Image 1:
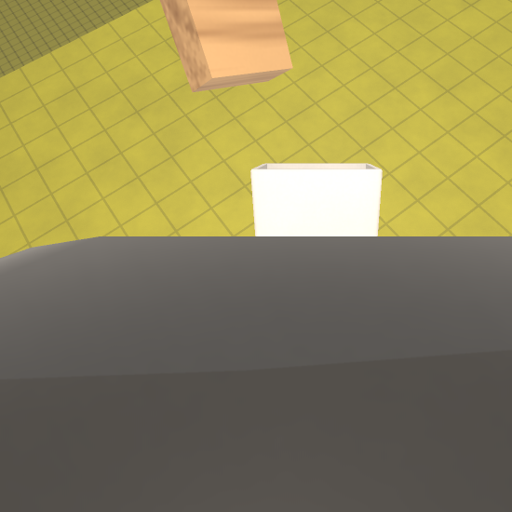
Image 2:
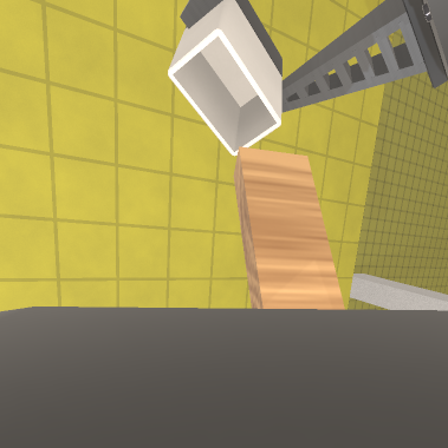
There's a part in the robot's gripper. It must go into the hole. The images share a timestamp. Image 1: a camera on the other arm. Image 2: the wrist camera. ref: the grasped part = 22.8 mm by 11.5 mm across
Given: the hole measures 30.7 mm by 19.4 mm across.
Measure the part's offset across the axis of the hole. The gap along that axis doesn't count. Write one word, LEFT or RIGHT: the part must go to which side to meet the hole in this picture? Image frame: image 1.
RIGHT
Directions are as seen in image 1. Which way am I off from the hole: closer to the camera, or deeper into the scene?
Closer to the camera.
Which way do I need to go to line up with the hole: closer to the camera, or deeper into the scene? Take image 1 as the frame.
Deeper into the scene.
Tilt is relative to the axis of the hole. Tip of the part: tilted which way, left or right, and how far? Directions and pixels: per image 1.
14° to the right
